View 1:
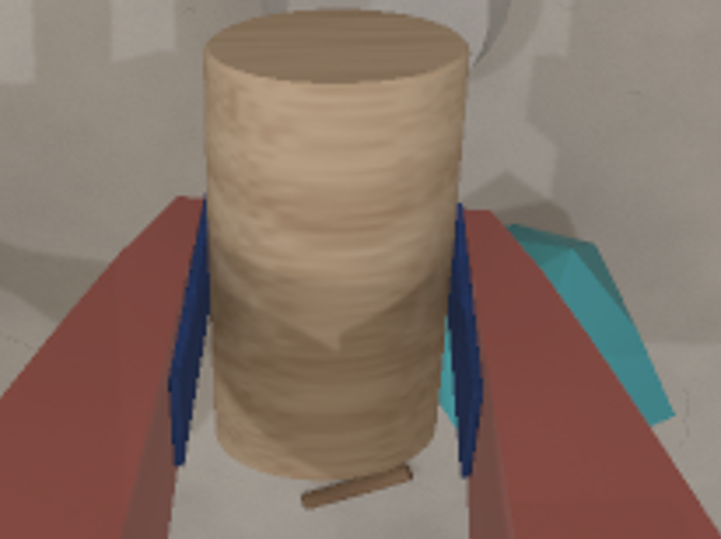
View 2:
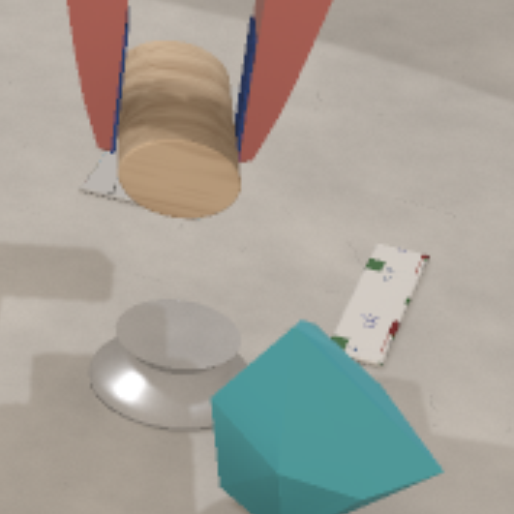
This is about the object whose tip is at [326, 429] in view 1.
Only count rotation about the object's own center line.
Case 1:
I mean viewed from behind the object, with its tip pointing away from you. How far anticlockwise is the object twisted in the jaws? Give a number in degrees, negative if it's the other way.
9

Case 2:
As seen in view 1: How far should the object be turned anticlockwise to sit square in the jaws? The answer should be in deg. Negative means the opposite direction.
-9

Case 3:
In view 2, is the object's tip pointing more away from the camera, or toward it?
toward

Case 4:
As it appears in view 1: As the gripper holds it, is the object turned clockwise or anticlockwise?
anticlockwise

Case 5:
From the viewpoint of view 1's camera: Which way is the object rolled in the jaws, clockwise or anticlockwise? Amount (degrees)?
anticlockwise, 9°
